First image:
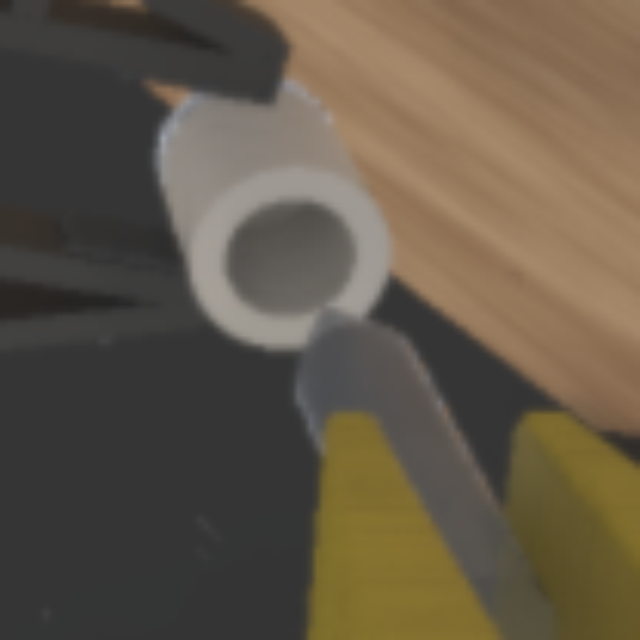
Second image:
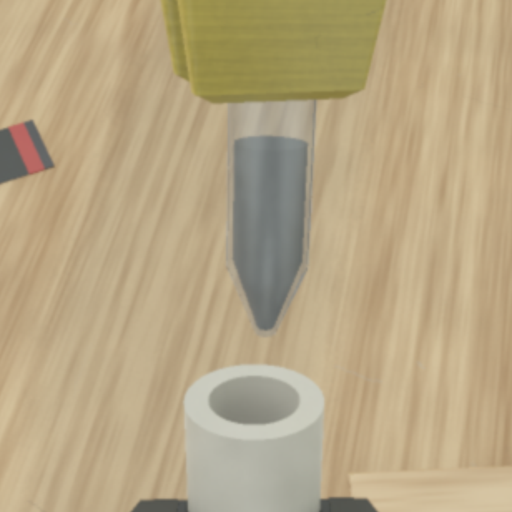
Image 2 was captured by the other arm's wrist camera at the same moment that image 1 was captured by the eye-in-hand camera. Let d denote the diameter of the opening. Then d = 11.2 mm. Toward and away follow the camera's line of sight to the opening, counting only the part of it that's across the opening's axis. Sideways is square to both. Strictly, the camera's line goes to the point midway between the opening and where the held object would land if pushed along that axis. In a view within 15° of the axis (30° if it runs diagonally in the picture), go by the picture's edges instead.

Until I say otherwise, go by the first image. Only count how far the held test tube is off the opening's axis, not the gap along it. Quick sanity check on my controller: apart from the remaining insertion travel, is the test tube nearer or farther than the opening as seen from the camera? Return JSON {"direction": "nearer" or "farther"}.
{"direction": "farther"}
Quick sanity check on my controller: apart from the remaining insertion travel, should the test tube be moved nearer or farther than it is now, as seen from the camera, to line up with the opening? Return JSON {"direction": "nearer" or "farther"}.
{"direction": "nearer"}
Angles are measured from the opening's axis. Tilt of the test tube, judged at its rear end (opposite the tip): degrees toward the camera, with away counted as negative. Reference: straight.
-2°
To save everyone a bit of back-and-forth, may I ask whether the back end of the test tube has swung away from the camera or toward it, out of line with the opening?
Away
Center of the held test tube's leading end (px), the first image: (329, 320)
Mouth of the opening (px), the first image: (290, 259)
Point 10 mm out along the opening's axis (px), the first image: (313, 313)
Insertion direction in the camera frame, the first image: [0.02, -0.35, 0.94]
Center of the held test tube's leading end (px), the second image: (265, 332)
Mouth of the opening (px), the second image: (254, 399)
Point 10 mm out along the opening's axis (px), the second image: (254, 325)
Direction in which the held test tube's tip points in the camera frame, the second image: [-0.03, 0.94, 0.33]
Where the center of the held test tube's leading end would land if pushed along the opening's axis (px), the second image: (264, 389)
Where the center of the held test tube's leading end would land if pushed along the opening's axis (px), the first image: (310, 277)
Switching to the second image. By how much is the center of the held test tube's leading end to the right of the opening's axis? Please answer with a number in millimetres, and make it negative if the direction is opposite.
1.3
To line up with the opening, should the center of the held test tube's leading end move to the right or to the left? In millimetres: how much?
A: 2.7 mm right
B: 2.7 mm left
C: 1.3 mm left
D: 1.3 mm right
C
